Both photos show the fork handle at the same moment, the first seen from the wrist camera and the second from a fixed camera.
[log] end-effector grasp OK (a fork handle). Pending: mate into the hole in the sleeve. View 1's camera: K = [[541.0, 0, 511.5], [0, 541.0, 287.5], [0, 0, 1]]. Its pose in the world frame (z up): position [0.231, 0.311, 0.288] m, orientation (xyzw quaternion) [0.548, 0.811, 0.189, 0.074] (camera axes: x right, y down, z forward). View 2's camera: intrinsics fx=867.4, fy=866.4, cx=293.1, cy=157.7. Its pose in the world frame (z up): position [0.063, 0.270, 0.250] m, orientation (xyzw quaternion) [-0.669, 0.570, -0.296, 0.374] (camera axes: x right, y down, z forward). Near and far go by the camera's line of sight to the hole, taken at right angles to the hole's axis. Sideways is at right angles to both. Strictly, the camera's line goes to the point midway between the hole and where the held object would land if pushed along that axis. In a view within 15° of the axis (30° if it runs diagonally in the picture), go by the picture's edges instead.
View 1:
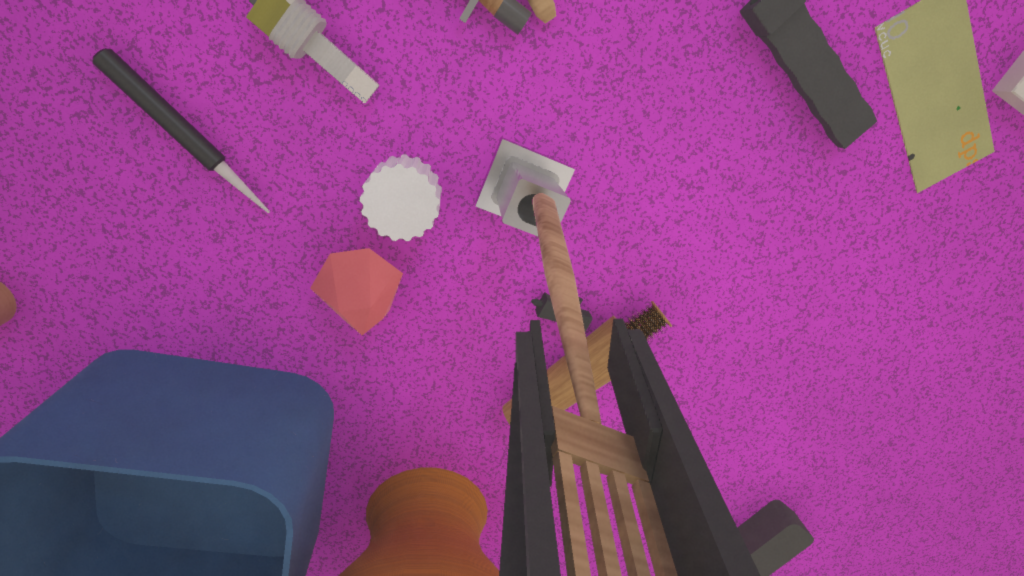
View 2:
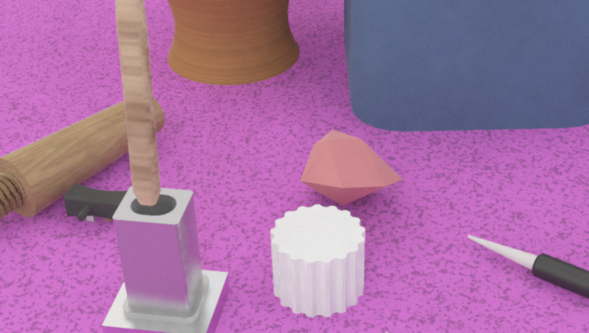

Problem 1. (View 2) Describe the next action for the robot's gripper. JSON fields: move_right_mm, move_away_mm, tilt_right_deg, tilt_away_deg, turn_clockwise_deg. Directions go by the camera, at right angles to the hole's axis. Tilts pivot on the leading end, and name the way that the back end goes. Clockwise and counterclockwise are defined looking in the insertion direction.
{"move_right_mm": 1.6, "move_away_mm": 5.8, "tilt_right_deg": -3, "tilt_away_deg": -9, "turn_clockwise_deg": -5}
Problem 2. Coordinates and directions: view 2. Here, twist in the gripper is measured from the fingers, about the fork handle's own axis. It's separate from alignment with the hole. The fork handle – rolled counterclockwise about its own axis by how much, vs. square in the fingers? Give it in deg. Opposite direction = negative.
-28
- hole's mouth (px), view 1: (536, 210)
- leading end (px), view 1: (542, 198)
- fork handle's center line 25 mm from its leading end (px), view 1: (549, 228)
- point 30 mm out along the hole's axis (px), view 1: (548, 234)
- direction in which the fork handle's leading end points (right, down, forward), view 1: [-0.04, -0.53, 0.85]
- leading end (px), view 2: (147, 202)
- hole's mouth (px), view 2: (153, 204)
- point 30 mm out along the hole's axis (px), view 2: (141, 120)
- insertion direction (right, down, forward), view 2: [0.03, 0.84, 0.54]
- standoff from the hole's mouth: 5.0 mm
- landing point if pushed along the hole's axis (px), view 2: (149, 216)
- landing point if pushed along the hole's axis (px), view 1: (541, 195)
